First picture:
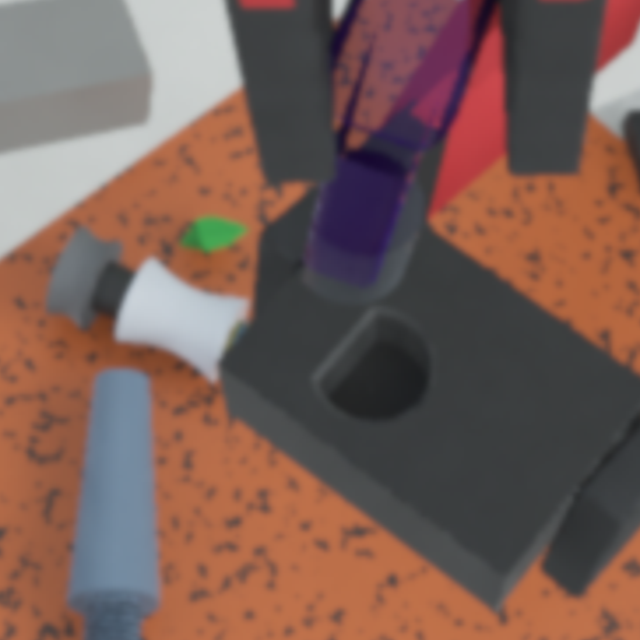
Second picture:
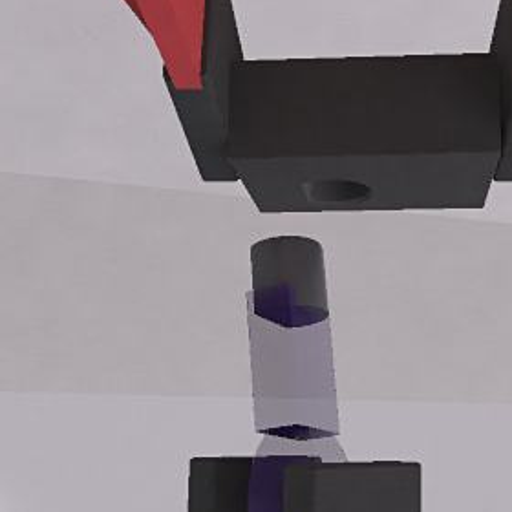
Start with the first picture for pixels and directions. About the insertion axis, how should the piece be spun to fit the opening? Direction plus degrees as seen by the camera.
CW 20°
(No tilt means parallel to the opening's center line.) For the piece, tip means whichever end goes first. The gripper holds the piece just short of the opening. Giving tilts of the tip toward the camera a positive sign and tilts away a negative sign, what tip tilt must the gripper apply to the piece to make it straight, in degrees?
-2°
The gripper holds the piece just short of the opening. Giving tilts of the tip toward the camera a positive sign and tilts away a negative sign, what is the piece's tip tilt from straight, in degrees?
+2°
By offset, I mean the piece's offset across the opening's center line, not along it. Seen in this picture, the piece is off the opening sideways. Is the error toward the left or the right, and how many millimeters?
Toward the left, 2.9 mm
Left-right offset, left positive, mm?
2.9 mm
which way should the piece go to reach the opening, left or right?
right
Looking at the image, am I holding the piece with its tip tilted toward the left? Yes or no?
Yes
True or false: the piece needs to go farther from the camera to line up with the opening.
False
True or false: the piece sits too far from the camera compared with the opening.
True
